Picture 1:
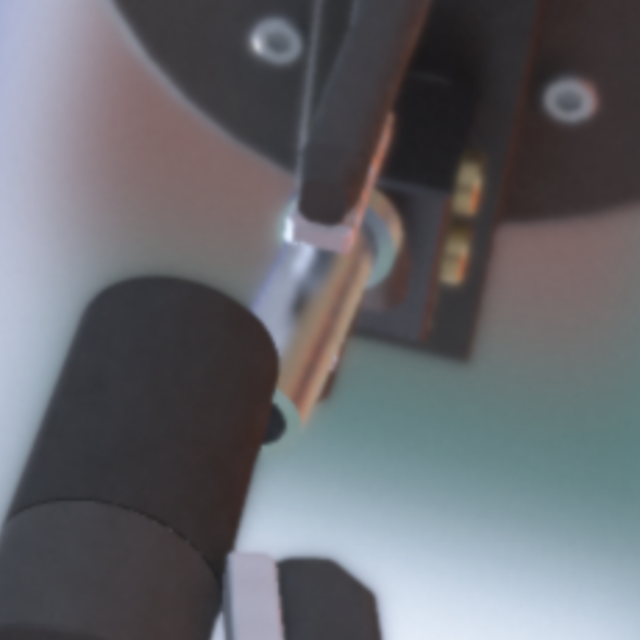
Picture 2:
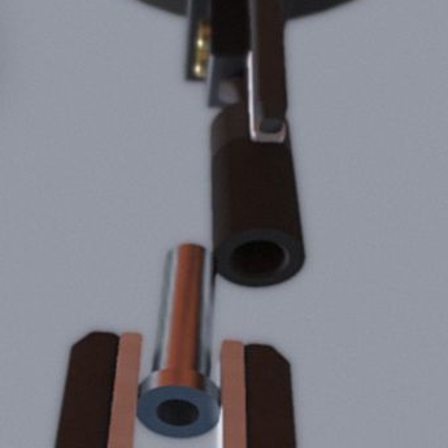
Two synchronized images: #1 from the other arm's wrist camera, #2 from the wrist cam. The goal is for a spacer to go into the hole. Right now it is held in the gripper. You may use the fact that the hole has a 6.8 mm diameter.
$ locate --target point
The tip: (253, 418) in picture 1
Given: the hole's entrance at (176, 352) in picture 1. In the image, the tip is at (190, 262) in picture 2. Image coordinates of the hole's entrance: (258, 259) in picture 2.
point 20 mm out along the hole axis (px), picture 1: (243, 138)
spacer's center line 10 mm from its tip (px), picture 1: (298, 319)
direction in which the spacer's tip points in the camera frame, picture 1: [-0.36, 0.52, -0.77]
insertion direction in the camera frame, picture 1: [-0.25, 0.60, -0.76]
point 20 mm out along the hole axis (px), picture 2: (269, 405)
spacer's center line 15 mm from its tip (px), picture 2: (181, 364)
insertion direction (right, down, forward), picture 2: [0.00, -0.68, 0.73]
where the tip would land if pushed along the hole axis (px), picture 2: (190, 233)
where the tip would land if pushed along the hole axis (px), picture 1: (239, 472)
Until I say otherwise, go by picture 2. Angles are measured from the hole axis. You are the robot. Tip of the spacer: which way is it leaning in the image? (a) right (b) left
a
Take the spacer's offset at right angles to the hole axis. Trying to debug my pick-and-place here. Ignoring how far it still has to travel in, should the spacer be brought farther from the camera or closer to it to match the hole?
Farther
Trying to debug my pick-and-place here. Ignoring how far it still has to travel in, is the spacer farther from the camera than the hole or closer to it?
Closer
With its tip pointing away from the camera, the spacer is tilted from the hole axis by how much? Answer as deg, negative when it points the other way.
7.5
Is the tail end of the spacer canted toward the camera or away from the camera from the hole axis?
toward
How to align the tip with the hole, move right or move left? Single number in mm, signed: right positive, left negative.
8.2
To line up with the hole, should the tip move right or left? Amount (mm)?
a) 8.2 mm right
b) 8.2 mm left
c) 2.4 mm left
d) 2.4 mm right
a
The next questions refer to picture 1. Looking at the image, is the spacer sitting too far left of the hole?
No
